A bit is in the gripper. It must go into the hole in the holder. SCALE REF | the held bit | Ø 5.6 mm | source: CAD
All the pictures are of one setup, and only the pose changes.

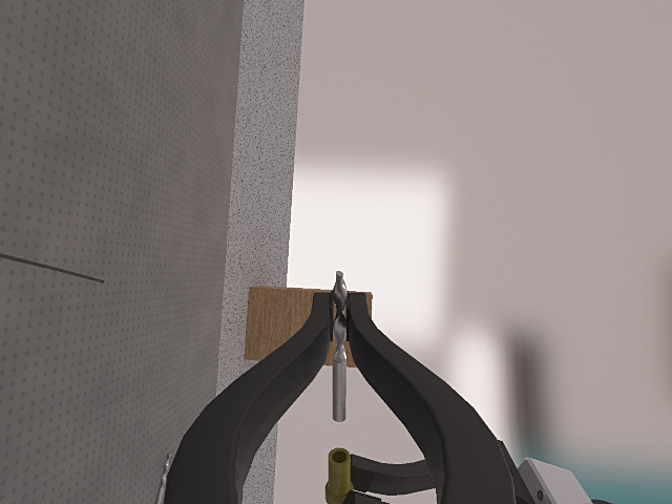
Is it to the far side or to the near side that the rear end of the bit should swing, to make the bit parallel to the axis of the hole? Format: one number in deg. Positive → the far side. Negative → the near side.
0
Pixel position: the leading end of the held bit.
(339, 418)
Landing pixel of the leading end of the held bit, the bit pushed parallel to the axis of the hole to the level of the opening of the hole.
(339, 456)
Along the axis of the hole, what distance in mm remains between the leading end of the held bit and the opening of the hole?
20 mm

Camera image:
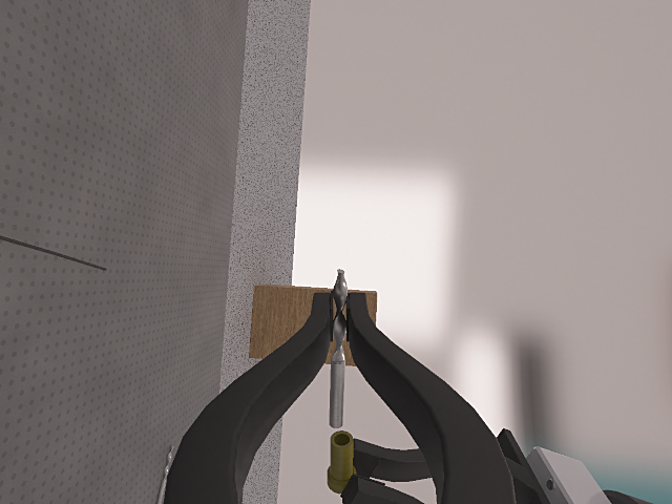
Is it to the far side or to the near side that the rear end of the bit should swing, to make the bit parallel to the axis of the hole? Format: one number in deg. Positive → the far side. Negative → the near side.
-5
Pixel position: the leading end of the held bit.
(336, 424)
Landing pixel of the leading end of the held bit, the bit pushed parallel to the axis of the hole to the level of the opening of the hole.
(336, 443)
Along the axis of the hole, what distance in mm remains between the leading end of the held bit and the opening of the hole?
10 mm

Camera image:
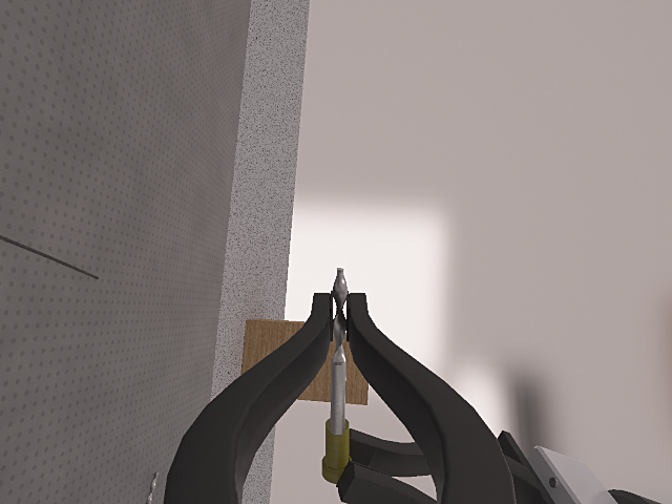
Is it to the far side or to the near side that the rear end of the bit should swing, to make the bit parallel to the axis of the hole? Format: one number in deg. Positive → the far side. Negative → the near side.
-6
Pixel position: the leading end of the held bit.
(337, 431)
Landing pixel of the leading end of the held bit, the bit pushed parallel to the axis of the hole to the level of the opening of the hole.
(337, 432)
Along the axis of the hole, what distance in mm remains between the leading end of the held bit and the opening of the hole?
0 mm

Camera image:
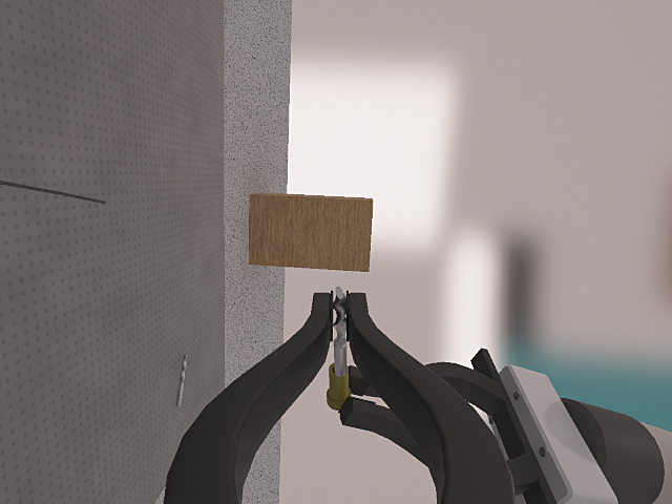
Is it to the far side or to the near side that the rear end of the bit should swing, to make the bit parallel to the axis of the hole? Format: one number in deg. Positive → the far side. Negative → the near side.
17
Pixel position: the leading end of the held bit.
(340, 371)
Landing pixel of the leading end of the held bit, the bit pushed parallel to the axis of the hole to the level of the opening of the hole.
(340, 376)
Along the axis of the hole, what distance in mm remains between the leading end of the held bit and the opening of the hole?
3 mm

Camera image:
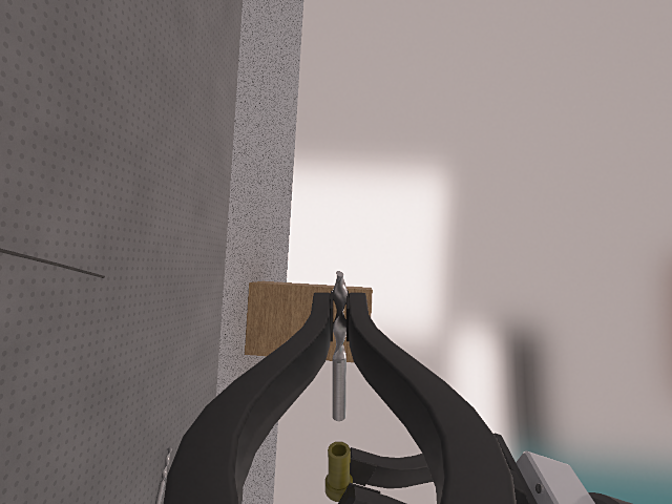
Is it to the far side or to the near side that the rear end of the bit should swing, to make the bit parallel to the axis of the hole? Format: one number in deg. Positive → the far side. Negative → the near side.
0
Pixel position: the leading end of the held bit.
(338, 417)
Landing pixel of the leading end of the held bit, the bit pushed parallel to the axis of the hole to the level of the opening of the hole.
(338, 452)
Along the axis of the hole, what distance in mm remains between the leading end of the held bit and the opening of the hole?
19 mm
